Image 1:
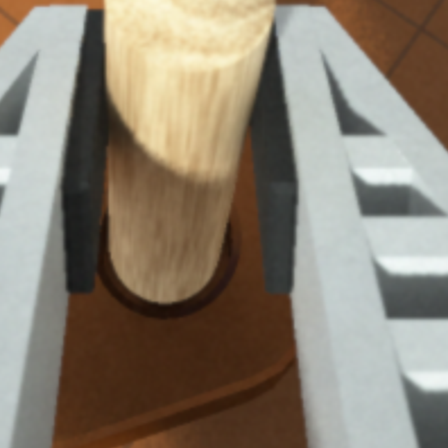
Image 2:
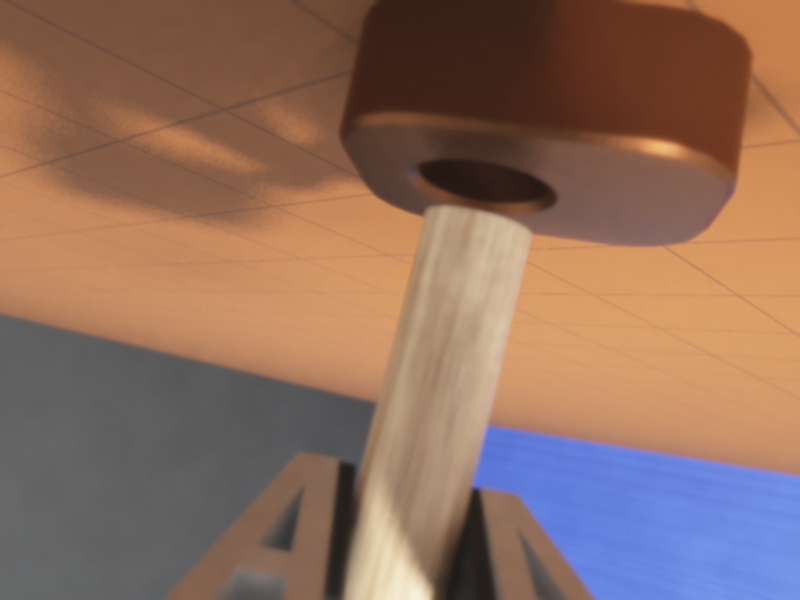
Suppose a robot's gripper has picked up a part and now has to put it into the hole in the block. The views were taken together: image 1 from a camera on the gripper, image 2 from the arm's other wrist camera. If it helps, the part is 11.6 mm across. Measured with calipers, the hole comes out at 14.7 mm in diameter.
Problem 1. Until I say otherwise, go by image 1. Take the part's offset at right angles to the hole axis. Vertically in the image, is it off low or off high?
Low
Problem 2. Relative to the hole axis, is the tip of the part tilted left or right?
left
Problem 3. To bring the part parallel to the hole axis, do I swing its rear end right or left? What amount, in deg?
left, 3°
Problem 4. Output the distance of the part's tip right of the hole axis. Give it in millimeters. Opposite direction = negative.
0.0
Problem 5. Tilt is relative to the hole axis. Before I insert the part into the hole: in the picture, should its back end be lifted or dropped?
Dropped
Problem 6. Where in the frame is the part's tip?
(165, 243)
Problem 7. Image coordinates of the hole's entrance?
(165, 234)
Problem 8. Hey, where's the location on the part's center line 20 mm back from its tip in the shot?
(172, 168)
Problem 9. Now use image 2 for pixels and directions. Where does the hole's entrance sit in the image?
(481, 188)
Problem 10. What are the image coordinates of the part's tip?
(478, 223)
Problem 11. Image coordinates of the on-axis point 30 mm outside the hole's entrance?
(431, 461)
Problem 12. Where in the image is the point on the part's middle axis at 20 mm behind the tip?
(433, 407)
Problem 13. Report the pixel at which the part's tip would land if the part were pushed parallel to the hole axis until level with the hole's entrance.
(485, 183)
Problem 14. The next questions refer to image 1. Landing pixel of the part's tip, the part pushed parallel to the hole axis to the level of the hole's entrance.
(165, 253)
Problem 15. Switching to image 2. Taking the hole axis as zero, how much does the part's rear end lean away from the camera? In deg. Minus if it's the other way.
4
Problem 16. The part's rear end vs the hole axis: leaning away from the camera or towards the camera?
away
